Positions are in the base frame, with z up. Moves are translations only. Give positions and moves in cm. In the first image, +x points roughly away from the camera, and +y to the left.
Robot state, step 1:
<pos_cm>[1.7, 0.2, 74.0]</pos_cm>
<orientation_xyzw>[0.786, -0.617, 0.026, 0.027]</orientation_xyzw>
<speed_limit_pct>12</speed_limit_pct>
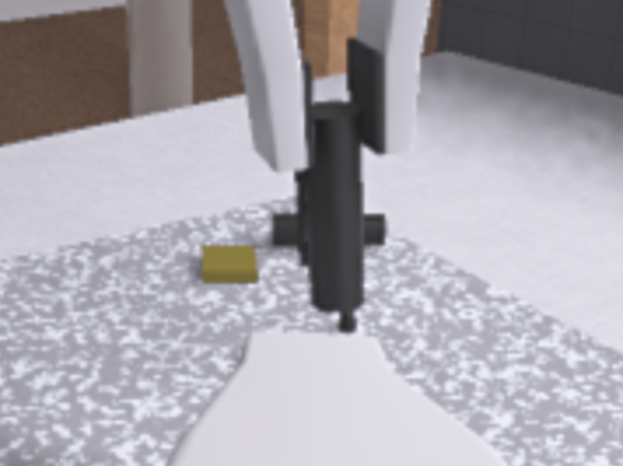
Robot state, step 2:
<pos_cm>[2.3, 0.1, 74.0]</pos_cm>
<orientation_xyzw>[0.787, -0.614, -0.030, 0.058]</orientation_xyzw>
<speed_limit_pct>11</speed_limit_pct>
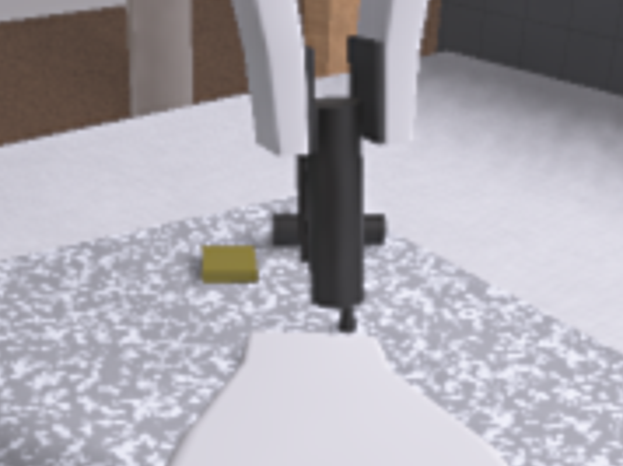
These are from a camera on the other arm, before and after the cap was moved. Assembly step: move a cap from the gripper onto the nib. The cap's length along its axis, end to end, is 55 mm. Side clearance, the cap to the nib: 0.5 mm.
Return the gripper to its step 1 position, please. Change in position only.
[-0.6, 0.1, 0.0]
